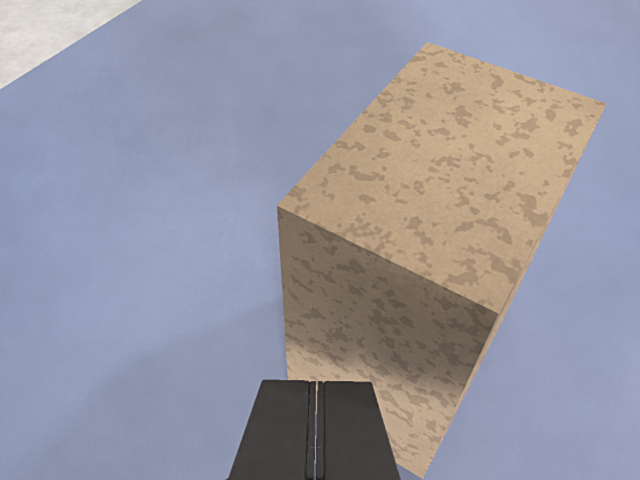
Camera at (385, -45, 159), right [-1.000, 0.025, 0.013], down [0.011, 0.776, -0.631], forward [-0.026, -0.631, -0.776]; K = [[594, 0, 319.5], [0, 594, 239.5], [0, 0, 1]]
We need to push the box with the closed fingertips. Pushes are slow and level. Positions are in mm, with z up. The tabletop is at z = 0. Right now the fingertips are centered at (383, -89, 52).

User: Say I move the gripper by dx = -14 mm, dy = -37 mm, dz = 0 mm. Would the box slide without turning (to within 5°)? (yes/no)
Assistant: no

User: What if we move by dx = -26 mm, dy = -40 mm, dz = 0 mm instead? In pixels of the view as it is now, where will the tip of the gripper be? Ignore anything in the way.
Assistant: (425, 248)

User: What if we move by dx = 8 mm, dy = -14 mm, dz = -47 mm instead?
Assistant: (281, 438)

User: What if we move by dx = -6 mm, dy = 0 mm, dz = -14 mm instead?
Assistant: (345, 443)
